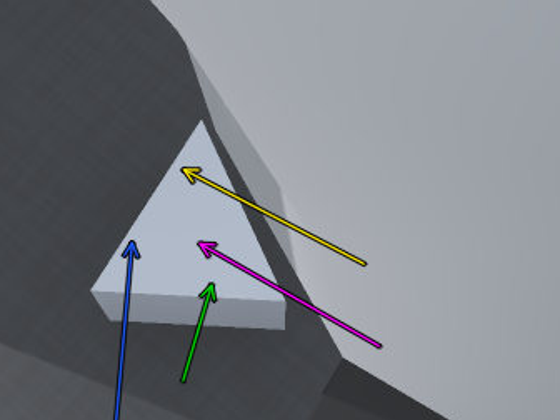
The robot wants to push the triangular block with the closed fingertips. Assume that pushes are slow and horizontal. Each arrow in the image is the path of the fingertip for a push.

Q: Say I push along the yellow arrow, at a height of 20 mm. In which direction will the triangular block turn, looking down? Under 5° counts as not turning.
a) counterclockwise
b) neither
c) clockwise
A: a
